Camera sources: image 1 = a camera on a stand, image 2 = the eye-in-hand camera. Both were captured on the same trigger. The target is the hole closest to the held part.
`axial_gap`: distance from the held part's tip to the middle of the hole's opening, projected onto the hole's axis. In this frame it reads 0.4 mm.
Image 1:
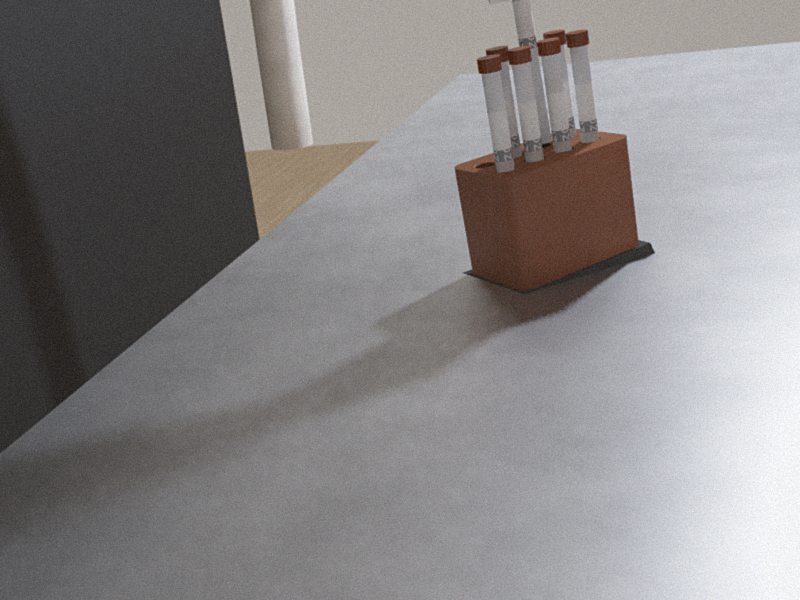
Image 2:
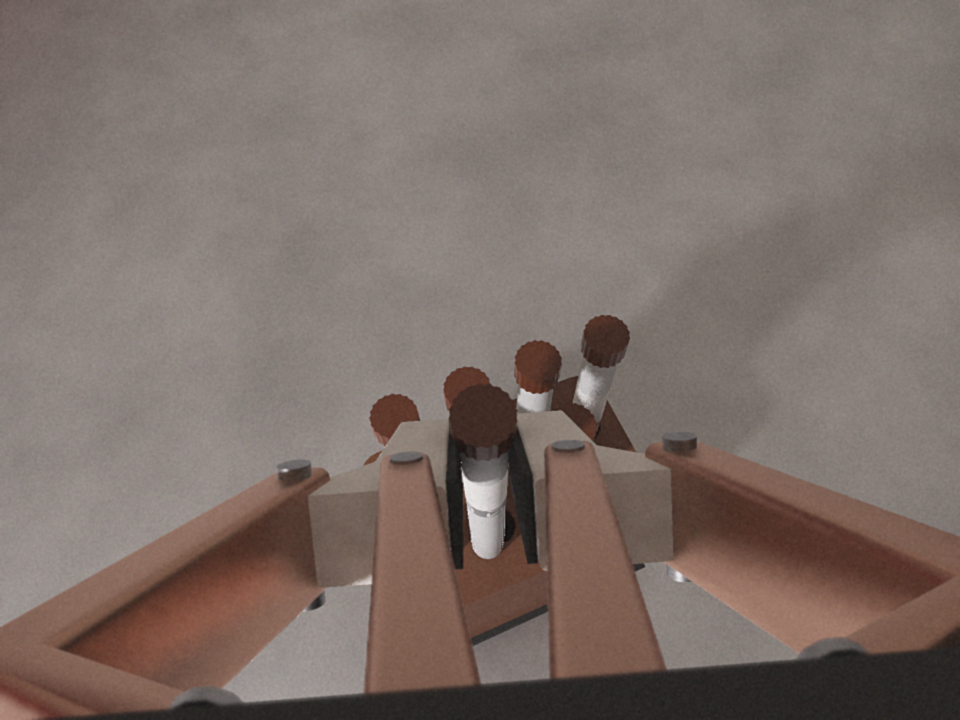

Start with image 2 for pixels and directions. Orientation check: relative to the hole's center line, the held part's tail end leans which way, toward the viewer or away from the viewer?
toward

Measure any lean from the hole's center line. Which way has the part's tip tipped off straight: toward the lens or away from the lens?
Away from the lens, by 3°.

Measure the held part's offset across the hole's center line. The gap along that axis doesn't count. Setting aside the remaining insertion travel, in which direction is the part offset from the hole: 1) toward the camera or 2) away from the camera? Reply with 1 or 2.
1

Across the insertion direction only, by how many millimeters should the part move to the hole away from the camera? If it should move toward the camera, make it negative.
+5.1 mm

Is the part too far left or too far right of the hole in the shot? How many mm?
Left, 2.8 mm

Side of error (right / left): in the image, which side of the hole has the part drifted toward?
Left
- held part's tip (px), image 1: (543, 142)
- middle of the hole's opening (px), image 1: (540, 146)
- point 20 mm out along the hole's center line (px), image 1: (535, 107)
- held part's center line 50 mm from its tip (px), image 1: (527, 43)
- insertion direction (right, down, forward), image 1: [0.19, 0.92, 0.35]
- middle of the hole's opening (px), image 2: (497, 525)
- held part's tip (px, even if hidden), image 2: (488, 543)
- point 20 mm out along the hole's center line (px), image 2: (498, 503)
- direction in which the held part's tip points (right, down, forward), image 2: [0.02, 0.43, 0.90]
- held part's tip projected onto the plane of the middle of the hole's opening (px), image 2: (488, 543)
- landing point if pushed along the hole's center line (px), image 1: (543, 143)
